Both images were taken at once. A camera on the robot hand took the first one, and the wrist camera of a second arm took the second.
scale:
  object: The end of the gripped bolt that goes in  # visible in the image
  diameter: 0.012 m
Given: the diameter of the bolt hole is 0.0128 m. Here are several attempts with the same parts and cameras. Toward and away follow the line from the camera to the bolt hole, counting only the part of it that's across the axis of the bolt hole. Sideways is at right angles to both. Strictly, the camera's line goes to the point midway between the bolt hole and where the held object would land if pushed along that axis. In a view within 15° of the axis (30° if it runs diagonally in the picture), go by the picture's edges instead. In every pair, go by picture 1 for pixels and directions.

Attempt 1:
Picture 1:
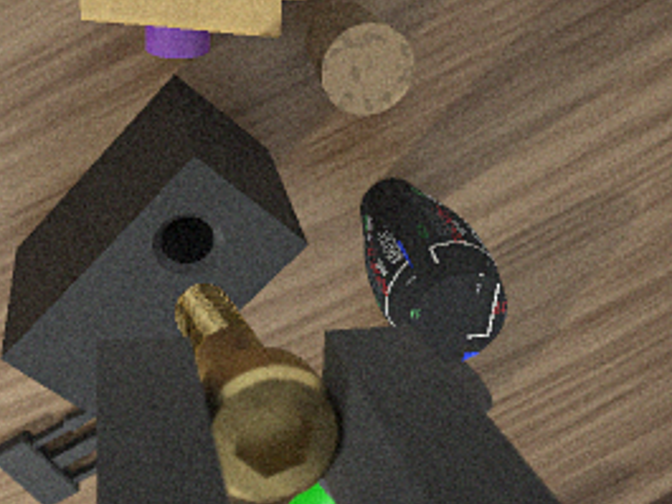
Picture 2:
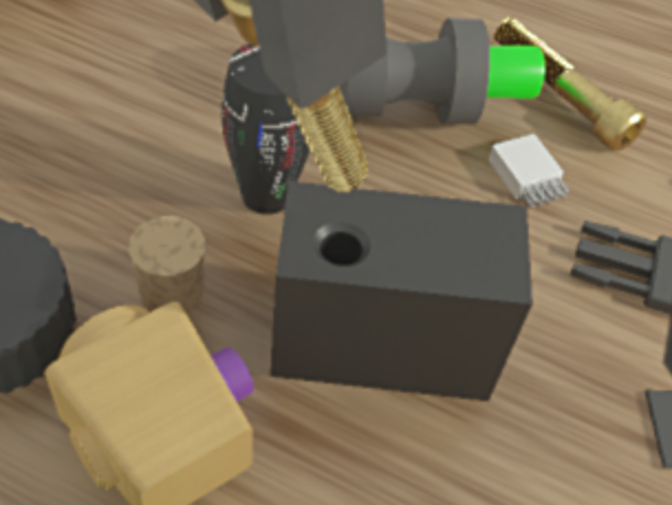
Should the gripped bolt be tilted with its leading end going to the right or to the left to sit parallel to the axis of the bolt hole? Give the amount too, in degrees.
4° right
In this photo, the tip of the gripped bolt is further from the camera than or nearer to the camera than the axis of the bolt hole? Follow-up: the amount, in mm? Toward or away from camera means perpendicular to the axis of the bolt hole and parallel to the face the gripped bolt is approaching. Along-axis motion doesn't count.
2 mm nearer
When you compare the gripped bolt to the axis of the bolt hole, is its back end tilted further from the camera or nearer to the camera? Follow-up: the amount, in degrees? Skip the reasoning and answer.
21° nearer
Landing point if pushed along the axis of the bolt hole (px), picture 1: [189, 237]

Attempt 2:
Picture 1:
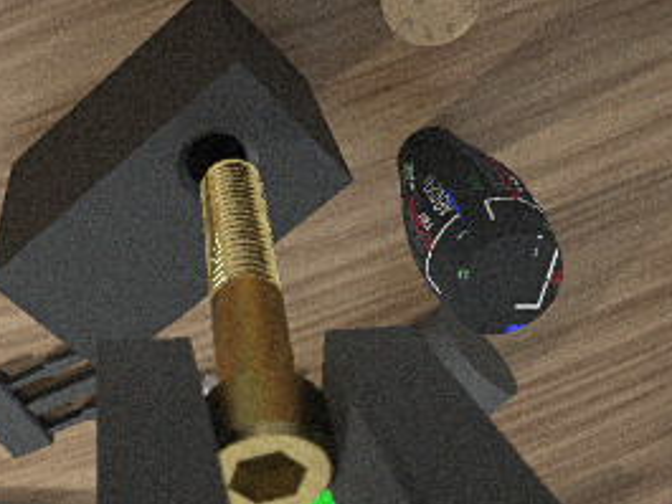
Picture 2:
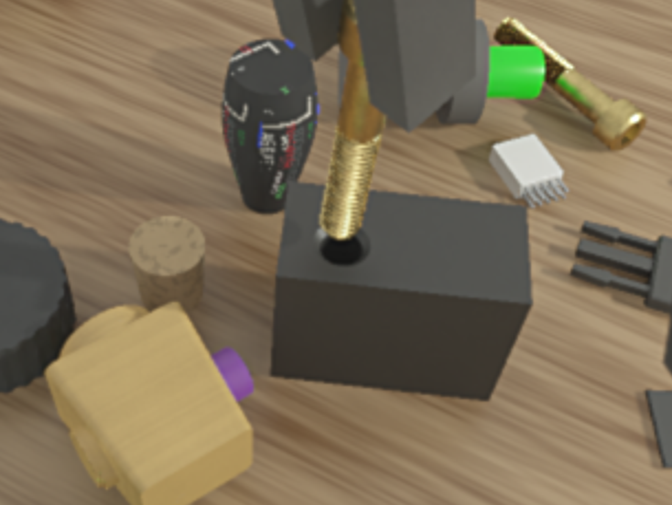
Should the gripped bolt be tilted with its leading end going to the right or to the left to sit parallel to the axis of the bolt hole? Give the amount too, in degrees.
2° left
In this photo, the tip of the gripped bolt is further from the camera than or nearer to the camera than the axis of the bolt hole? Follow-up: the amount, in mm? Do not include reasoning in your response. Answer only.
1 mm further
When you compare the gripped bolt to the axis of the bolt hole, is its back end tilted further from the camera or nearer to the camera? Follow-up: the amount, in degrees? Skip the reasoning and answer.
1° further
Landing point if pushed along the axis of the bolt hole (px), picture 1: [227, 166]

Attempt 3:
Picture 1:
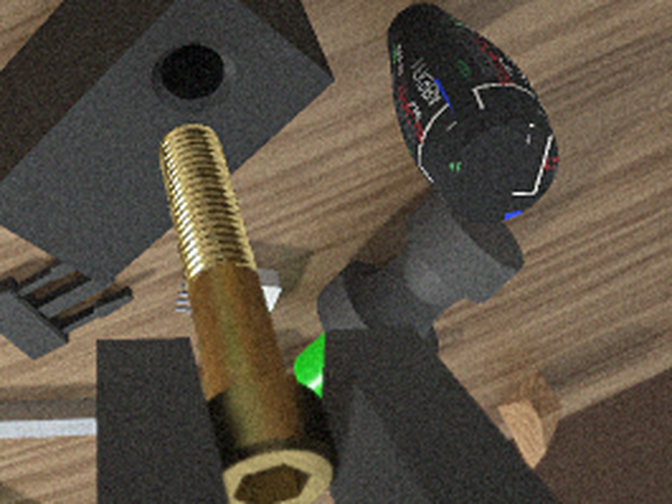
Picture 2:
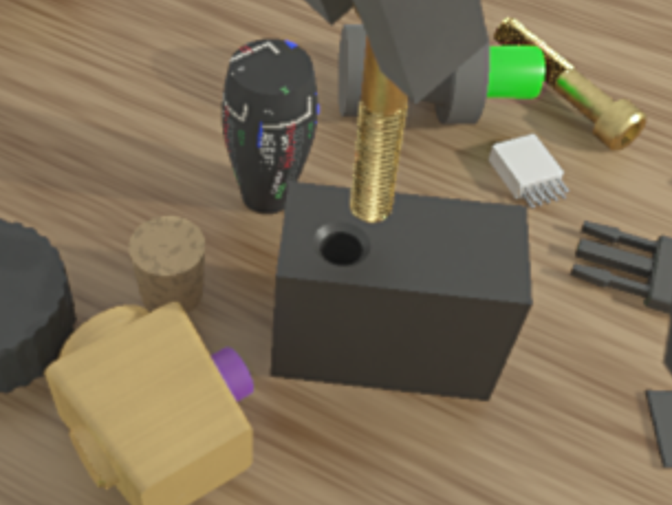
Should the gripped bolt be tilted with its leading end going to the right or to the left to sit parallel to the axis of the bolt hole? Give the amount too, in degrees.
3° right
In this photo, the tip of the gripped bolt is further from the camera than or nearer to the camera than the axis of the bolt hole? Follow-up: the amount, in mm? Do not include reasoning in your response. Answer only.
7 mm further
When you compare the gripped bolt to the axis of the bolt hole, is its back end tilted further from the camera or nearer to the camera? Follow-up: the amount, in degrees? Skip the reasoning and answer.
1° further
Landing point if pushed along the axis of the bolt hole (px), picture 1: [183, 108]

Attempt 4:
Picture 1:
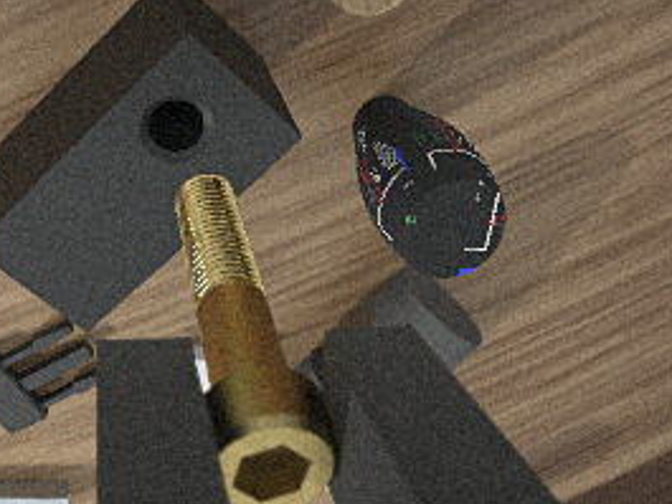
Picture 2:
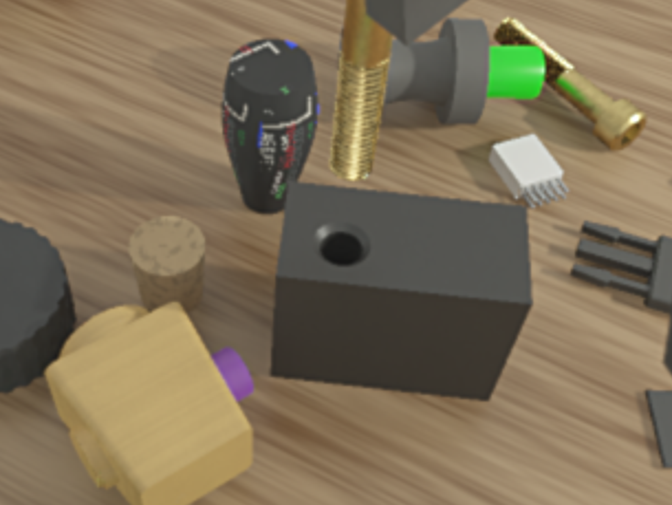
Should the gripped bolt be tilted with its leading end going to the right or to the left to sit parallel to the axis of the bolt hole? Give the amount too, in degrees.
0°
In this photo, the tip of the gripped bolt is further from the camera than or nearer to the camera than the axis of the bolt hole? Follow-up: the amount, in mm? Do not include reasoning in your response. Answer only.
3 mm further
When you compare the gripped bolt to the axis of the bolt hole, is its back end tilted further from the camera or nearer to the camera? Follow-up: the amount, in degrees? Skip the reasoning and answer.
0°
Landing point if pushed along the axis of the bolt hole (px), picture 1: [191, 139]

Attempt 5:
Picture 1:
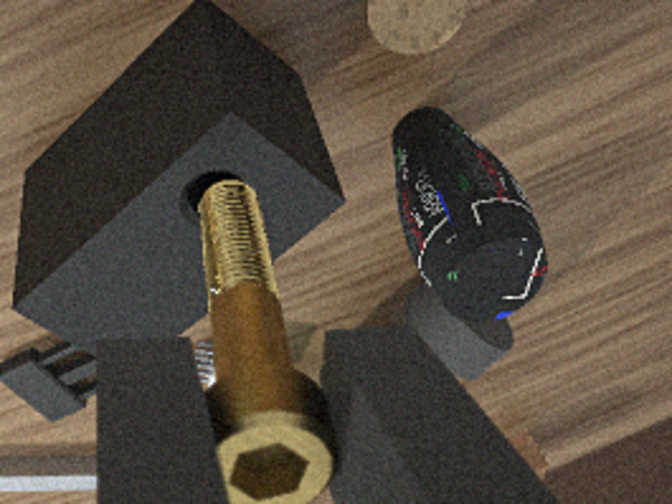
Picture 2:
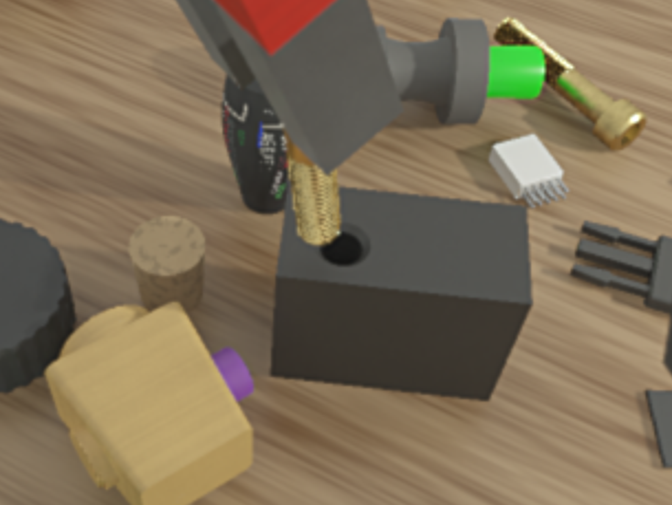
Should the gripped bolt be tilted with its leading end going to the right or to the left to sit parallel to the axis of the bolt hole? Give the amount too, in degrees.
1° left
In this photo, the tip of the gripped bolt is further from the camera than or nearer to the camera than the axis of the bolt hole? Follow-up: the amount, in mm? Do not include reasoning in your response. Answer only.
9 mm nearer
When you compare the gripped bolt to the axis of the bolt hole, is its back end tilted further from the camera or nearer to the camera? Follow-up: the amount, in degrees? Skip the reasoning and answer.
12° nearer
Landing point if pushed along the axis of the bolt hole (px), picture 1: [221, 164]

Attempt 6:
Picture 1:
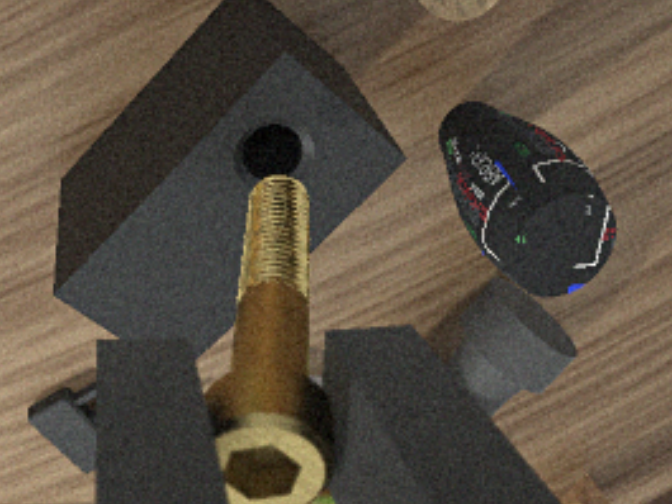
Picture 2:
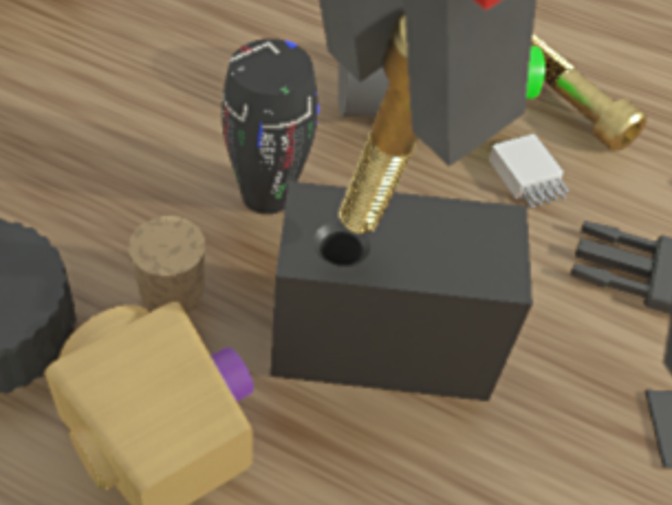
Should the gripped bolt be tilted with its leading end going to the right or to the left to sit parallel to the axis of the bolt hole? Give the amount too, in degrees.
11° left
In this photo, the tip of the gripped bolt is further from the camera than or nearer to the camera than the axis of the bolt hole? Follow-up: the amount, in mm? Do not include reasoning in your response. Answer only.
4 mm further
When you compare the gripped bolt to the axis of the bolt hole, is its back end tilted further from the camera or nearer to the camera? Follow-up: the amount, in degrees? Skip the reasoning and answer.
5° nearer
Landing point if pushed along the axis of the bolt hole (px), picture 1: [270, 177]
